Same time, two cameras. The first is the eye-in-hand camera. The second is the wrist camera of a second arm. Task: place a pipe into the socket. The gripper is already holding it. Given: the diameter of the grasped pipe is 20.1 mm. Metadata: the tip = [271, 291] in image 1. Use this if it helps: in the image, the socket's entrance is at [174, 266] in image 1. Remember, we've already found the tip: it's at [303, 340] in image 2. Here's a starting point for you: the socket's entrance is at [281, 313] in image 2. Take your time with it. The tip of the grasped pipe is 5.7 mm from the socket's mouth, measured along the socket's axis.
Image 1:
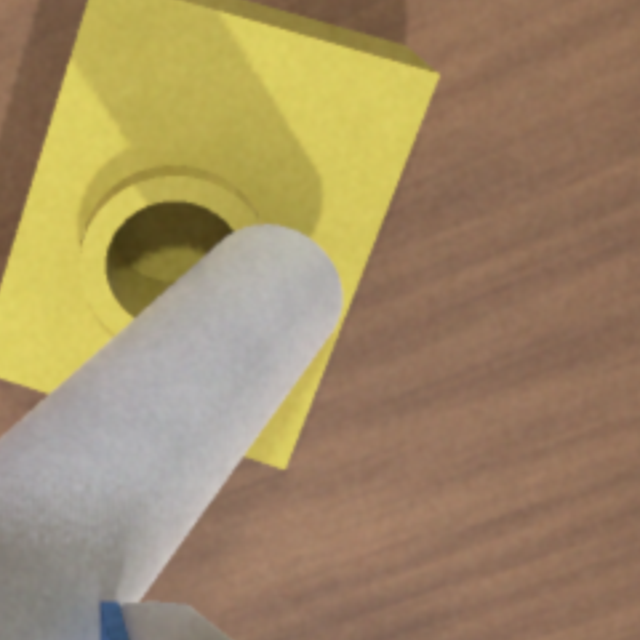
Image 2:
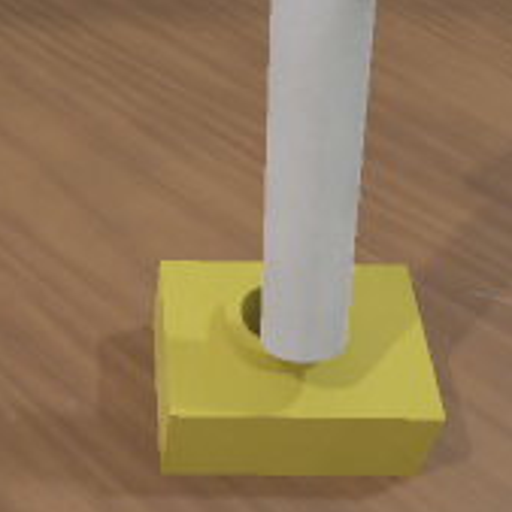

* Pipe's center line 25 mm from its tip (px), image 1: [219, 349]
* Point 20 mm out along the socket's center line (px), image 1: [177, 313]
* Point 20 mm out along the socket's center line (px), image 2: [296, 256]
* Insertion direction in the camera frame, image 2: [-0.04, 0.58, 0.81]
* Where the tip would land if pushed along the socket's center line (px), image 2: [298, 355]
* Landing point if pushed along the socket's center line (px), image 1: [268, 278]
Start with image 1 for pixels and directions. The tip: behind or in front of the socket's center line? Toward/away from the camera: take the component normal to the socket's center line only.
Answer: Behind
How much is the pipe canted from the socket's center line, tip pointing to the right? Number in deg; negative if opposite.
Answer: 20
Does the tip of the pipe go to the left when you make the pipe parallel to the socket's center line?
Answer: Yes
